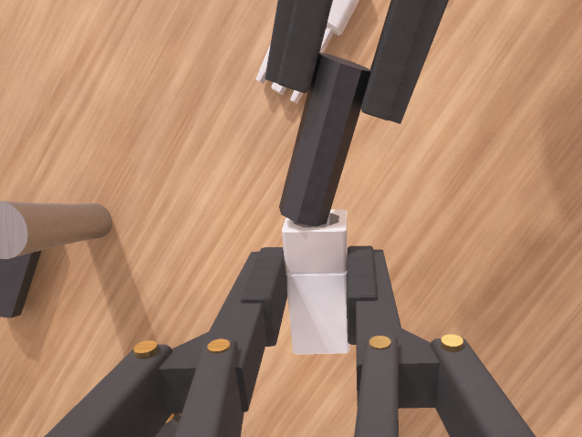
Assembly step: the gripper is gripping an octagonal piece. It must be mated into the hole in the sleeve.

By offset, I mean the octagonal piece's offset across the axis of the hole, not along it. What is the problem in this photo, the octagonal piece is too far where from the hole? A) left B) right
A
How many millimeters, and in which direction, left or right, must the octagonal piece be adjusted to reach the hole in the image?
3.7 mm, right
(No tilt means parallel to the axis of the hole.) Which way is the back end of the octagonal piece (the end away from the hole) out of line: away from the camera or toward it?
Toward it
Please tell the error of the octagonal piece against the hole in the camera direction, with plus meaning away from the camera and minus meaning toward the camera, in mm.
-2.6 mm
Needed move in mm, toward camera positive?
-2.6 mm
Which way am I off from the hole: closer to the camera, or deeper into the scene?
Closer to the camera.
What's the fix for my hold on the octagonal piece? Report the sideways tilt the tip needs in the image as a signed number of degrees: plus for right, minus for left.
18°
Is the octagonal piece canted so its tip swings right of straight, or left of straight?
Left
